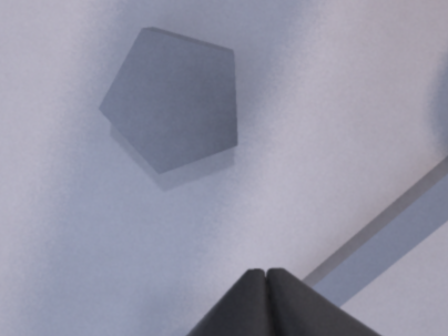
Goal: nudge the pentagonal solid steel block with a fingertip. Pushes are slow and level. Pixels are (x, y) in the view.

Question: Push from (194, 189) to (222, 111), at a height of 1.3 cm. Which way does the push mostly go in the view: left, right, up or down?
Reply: up

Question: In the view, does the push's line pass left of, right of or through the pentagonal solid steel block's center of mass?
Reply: Right of it

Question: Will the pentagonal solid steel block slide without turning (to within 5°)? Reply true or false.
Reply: false
